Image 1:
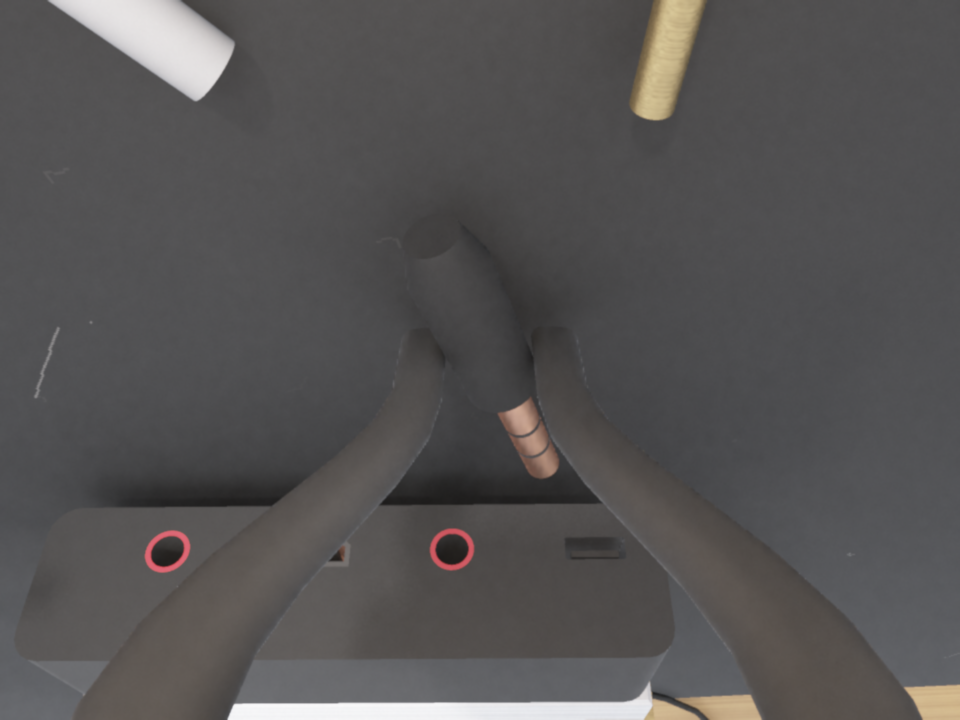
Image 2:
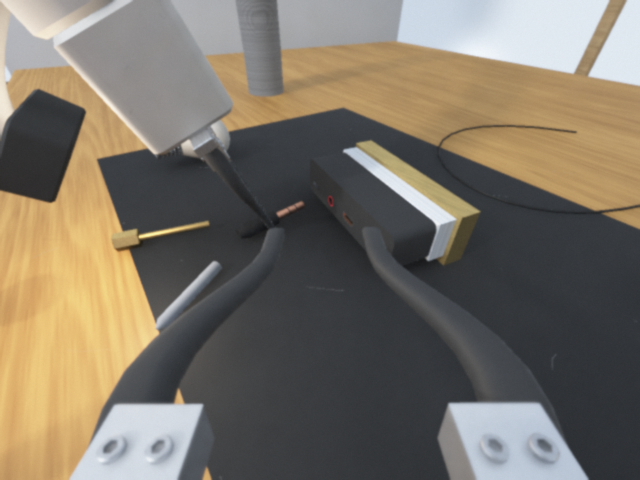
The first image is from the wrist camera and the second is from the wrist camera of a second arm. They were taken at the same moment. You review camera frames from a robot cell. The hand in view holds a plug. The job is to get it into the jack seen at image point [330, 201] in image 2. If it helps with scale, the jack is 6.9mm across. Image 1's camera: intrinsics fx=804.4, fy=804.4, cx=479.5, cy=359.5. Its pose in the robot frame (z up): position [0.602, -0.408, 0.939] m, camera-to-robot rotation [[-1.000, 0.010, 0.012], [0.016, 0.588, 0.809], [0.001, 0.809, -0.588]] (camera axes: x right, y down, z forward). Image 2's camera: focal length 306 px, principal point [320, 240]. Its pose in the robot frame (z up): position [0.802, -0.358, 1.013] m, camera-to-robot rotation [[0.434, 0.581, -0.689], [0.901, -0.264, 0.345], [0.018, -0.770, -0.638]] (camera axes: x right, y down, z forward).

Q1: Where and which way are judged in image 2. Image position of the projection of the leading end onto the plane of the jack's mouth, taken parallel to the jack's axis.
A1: [321, 200]
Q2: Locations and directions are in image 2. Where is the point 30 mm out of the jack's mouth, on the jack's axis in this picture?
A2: [297, 209]
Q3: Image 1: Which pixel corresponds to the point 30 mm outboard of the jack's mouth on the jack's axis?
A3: [444, 480]
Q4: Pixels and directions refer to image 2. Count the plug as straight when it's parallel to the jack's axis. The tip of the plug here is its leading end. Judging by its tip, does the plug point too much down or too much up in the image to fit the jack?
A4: up
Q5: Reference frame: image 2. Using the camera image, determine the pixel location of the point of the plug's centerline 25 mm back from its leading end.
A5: [280, 215]
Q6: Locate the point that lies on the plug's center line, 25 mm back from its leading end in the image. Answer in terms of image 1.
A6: [510, 396]
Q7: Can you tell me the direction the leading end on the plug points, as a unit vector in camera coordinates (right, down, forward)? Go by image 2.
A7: [0.75, -0.42, 0.52]
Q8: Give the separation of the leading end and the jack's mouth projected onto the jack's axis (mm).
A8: 17.5
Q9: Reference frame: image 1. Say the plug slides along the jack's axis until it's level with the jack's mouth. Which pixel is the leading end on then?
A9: [539, 505]
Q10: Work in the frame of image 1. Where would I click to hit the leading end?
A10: [543, 465]
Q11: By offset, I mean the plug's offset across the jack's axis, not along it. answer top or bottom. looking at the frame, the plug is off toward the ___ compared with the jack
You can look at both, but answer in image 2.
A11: top
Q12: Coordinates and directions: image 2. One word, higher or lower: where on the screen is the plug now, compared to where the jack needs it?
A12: higher
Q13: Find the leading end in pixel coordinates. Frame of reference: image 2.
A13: [303, 204]
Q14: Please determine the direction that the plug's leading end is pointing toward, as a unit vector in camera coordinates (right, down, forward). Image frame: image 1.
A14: [0.29, 0.57, 0.77]
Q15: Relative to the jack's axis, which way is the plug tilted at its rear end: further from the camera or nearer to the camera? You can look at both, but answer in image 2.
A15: Nearer
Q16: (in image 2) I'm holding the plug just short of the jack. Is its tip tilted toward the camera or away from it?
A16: Away from the camera.
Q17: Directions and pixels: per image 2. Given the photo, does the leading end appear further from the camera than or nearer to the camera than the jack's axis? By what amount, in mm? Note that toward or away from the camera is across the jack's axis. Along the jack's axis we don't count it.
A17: 20.4 mm further
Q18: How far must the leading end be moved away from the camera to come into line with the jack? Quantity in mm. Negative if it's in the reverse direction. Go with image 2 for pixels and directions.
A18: -20.4
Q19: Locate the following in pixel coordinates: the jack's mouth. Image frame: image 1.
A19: [452, 549]
